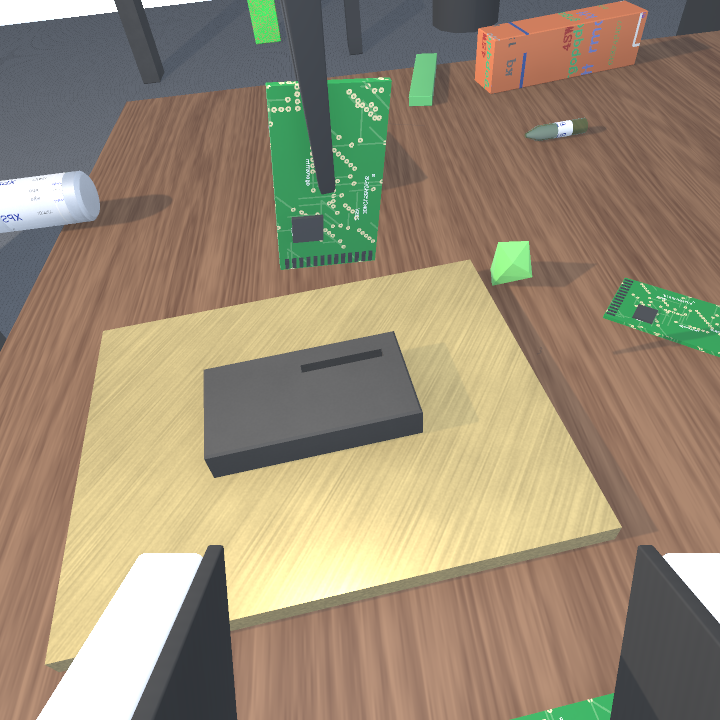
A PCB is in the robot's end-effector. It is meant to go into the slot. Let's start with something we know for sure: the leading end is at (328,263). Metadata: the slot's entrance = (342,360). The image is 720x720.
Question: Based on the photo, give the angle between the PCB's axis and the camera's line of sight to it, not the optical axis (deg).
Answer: 50 degrees
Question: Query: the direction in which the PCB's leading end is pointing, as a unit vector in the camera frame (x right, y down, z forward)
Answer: [-0.05, 0.64, 0.77]
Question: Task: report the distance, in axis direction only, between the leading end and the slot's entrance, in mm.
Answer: 45.8 mm
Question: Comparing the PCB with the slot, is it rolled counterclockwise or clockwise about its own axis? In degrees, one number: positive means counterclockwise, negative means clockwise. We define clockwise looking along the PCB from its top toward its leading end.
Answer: 1
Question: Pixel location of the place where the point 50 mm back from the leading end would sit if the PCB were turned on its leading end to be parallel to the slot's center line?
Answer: (299,82)
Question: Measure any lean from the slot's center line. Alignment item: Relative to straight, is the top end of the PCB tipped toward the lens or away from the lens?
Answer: The top end is tipped 4° toward the lens.
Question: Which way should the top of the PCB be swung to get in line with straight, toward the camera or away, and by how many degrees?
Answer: Away from the camera, 4°
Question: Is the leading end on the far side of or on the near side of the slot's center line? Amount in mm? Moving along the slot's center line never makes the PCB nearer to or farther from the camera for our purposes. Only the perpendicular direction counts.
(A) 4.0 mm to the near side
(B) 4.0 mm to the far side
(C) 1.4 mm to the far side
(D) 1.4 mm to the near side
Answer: A
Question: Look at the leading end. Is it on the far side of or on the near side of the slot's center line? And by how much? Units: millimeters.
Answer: near side, 4.0 mm
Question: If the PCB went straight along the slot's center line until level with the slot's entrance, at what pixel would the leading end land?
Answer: (344,368)
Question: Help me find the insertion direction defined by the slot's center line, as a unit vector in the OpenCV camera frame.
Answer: [0.08, 0.67, 0.74]
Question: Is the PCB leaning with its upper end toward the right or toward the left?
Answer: Its upper end is leaning toward the right.
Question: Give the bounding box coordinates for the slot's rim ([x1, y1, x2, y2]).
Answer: [300, 348, 383, 372]
